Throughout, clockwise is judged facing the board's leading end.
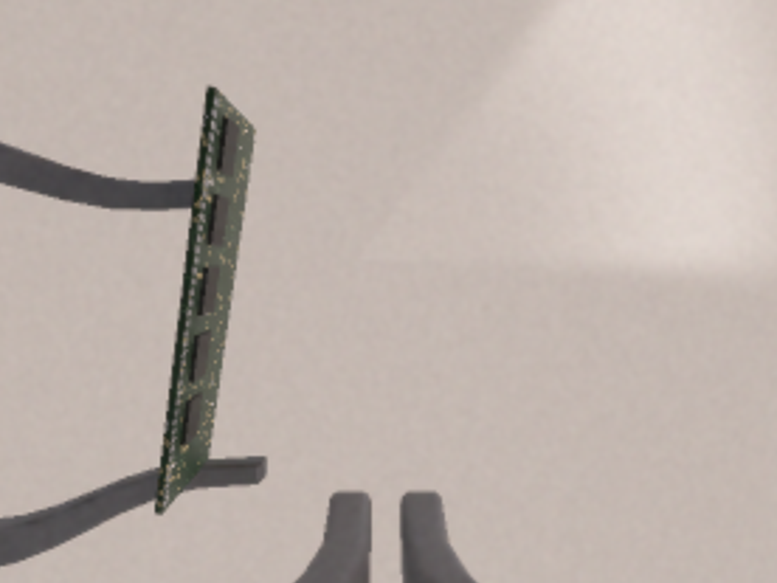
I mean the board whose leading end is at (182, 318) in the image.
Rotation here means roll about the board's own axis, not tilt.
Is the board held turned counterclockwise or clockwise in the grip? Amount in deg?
clockwise, 16°
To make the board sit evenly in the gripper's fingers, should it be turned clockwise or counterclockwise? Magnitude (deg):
counterclockwise, 16°
